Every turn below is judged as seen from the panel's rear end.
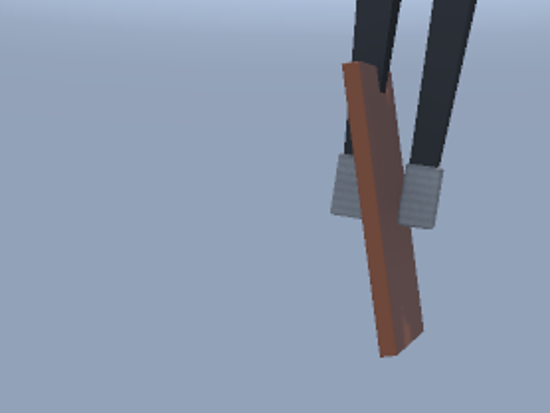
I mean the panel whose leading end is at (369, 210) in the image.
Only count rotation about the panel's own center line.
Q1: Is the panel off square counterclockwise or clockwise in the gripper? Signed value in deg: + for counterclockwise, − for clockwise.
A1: -16
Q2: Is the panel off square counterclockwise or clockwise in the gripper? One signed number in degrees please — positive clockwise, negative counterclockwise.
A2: 16
